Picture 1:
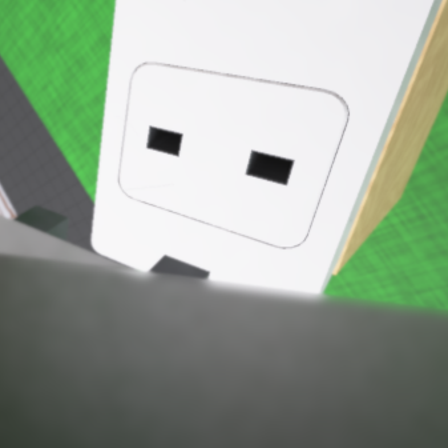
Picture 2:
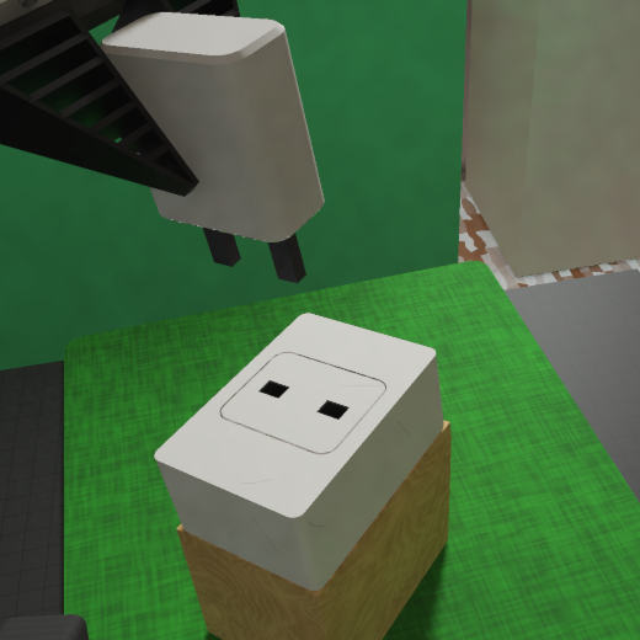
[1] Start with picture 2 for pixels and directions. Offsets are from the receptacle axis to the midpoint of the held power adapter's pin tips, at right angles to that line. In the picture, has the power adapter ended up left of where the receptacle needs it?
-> Yes

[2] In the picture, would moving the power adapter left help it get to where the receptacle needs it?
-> No

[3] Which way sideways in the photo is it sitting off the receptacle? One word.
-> left

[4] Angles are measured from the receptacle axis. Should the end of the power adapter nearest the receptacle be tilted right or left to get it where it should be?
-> left

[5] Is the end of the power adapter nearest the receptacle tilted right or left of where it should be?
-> right

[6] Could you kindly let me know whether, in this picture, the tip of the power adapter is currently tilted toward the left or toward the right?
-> The tip is tilted toward the right.
